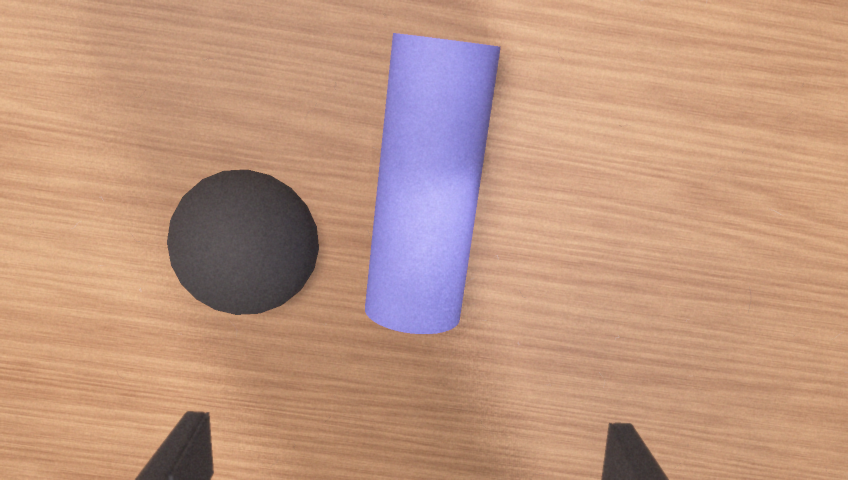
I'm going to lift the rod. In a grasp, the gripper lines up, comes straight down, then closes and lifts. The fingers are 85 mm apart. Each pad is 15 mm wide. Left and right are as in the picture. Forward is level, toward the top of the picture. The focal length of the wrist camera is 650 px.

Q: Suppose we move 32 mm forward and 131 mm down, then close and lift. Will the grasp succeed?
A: Yes
